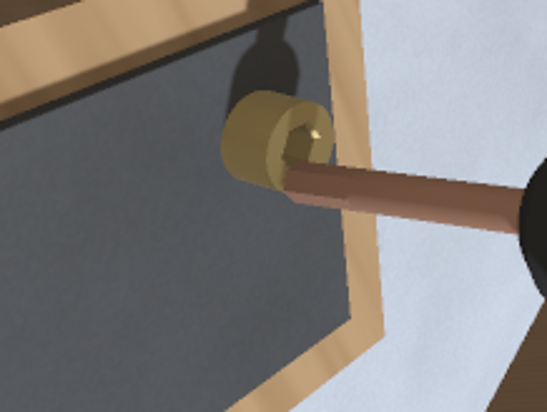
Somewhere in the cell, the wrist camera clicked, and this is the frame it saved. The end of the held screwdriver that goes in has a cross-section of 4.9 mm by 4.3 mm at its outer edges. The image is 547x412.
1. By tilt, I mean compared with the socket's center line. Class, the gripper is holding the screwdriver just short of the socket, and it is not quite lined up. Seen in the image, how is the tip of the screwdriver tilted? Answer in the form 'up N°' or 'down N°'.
down 7°
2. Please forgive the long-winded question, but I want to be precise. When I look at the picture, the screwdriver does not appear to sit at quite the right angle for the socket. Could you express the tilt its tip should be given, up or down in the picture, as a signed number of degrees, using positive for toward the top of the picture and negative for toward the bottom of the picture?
+7°
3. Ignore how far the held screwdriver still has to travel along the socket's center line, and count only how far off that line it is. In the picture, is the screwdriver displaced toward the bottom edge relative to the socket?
Yes
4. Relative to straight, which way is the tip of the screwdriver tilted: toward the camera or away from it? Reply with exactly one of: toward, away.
away
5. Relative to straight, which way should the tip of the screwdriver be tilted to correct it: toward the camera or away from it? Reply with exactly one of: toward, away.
toward
